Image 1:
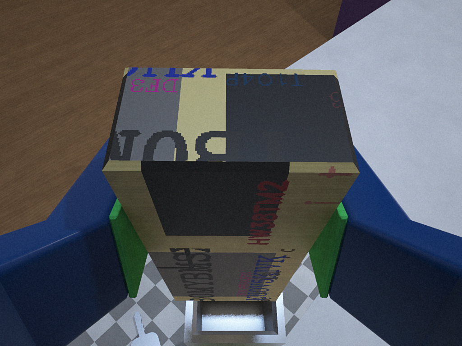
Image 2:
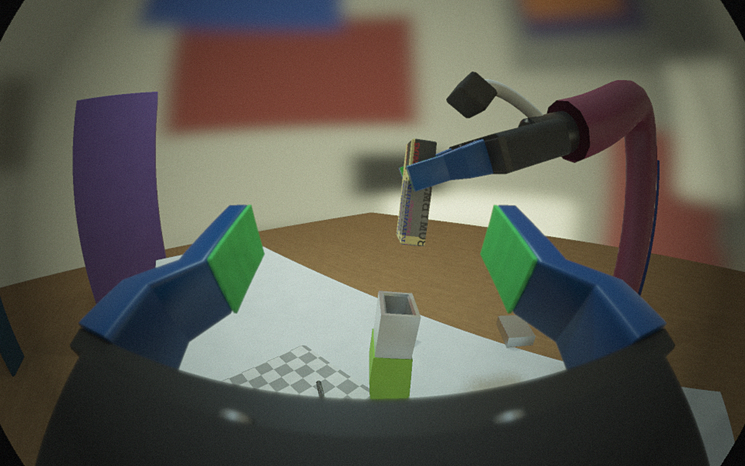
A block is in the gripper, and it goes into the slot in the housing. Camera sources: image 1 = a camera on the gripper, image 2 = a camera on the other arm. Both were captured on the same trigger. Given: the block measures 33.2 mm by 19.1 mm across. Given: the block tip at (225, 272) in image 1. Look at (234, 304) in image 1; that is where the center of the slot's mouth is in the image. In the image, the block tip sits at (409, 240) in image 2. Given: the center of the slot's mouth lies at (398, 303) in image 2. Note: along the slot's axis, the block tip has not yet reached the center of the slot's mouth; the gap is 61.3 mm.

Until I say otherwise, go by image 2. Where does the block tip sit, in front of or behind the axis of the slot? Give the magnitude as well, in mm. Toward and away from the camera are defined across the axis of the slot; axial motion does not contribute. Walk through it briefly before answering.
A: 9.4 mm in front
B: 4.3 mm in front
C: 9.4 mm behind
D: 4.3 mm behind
Tip at (409, 240), slot at (398, 303)
Gap along the axis ≈ 61.3 mm
Pushed straight in, it lands at (399, 305)
Its miss has a component of 2.1 px toward the viewer
Scale that way ≈ 0.49 px/mm
Offset = 2.1 / 0.49 = 4.3 mm
Answer: B
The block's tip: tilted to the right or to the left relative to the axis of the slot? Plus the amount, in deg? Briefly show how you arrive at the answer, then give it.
Tip at (409, 240)
50 mm back along its center line: (416, 181)
If it were straight, that would be at (417, 181)
The difference has a component of 0.8 px to the left
At about 1.22 px/mm, that's 0.8 / 1.22 = 0.7 mm
Its tail end leans asin(0.7 / 50) = 1° that way, so its tip points to the right
Answer: Right, 1°
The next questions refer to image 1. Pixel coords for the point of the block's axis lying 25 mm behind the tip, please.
(226, 248)
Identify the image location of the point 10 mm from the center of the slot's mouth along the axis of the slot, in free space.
(235, 300)
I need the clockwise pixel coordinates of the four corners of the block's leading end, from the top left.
(182, 248), (269, 249), (272, 298), (178, 298)
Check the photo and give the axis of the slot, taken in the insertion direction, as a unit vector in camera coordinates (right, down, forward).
[-0.01, 0.51, 0.86]
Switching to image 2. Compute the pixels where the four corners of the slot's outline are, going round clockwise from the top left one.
(384, 293), (407, 295), (413, 313), (387, 312)
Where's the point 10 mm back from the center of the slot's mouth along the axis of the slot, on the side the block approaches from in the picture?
(399, 293)
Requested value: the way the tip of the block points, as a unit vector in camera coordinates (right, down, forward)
[-0.10, 0.97, 0.20]
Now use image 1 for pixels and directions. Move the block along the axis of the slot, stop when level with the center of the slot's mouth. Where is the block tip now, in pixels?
(225, 305)
